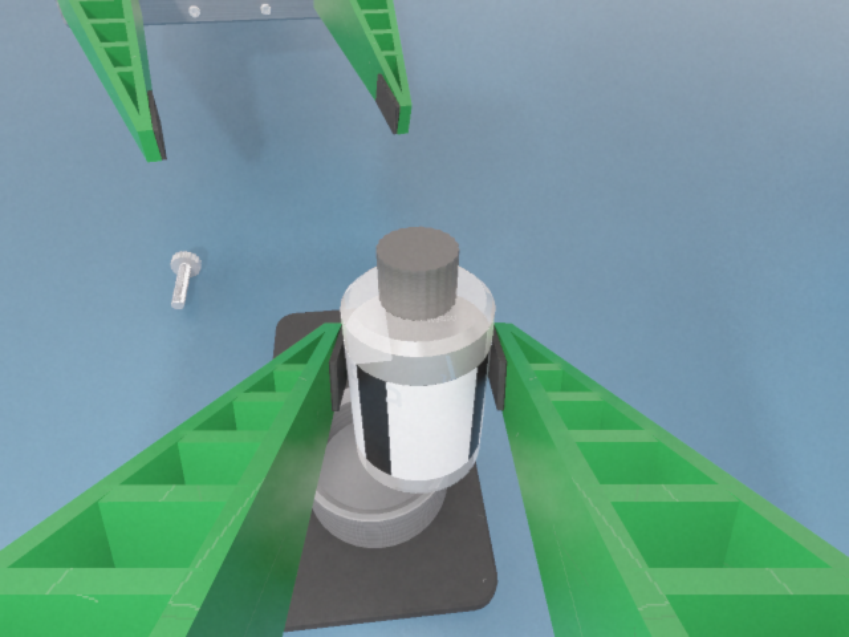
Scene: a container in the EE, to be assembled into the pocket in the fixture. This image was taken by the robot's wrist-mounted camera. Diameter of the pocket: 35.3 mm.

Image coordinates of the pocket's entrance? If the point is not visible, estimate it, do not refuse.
(374, 444)
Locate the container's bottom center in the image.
(418, 443)
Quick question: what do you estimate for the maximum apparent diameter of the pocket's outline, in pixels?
127
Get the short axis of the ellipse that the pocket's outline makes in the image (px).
113
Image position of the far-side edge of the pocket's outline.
(372, 392)
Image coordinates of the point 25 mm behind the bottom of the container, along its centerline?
(417, 379)
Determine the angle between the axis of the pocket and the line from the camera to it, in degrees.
28.9
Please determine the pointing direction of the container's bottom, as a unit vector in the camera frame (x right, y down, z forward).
[0.00, 0.77, 0.63]
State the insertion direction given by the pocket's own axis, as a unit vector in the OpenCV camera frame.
[0.00, 0.67, 0.74]
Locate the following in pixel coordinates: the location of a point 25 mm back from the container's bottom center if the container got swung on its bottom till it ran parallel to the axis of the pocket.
(418, 391)
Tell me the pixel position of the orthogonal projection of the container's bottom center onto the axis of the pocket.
(373, 438)
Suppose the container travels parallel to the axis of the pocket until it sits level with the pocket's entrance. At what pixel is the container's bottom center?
(418, 449)
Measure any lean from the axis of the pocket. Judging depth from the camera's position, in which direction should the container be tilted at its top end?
Toward the camera's position
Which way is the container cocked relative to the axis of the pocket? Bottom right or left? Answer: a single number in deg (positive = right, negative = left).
-0.5
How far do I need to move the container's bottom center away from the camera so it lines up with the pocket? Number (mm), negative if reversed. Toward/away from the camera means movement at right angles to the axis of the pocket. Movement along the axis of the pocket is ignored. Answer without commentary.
2.5
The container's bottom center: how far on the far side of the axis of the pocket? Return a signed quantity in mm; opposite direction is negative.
-2.5
